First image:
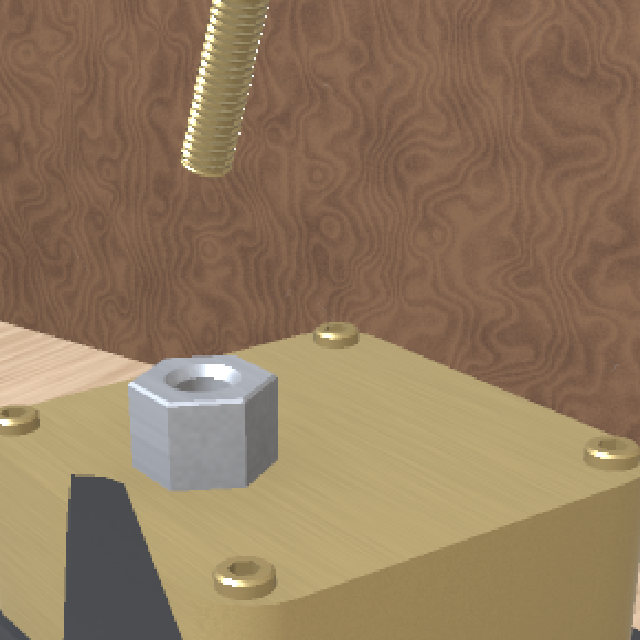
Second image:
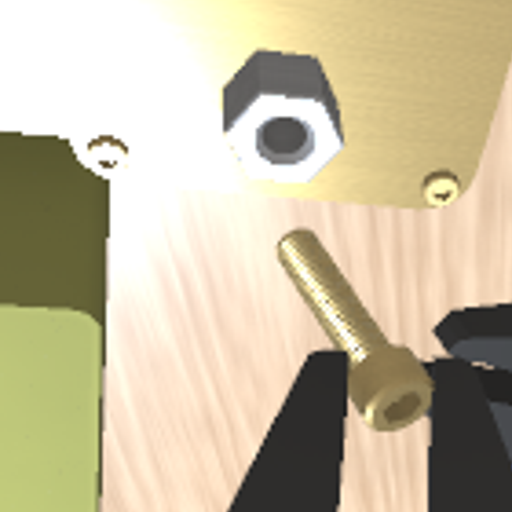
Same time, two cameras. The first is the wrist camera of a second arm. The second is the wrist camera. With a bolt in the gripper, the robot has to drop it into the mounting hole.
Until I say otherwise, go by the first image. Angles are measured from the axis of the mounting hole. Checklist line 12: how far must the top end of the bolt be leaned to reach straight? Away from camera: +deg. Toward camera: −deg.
16°
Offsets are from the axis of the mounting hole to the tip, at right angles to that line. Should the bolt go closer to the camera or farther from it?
Closer
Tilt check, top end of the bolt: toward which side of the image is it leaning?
Right
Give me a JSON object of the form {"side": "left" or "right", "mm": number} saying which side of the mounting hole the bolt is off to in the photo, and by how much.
{"side": "right", "mm": 1.2}
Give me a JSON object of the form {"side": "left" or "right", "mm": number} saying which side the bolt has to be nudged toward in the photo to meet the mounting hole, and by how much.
{"side": "left", "mm": 1.2}
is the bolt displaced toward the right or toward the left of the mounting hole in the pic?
toward the right
